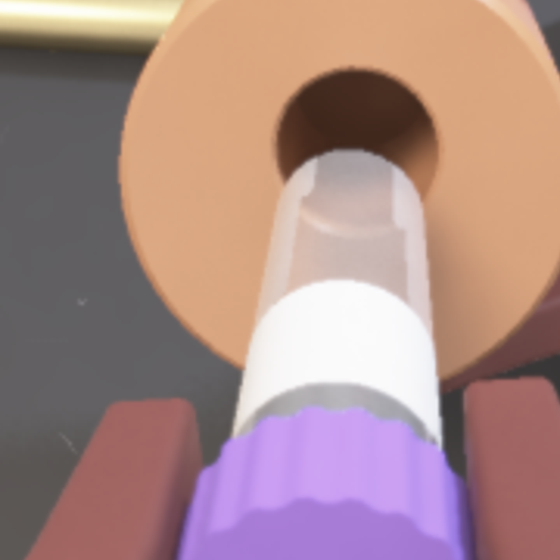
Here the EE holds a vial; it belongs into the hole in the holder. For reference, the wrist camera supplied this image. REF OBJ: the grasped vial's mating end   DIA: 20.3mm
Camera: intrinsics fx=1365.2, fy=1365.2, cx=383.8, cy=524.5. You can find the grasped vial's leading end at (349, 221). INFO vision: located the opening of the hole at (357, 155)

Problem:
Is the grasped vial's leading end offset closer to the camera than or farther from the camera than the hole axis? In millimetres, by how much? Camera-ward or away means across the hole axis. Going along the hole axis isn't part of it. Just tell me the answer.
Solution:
farther, 6.9 mm
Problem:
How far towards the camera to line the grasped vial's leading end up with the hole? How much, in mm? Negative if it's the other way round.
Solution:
6.9
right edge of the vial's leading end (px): (415, 225)
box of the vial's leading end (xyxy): [283, 155, 416, 283]
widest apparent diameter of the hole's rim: 164 px
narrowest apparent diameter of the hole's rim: 161 px
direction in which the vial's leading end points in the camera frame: [0.00, -0.53, 0.85]
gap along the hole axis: 7.5 mm
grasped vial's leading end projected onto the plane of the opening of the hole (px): (350, 202)
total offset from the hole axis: 6.9 mm
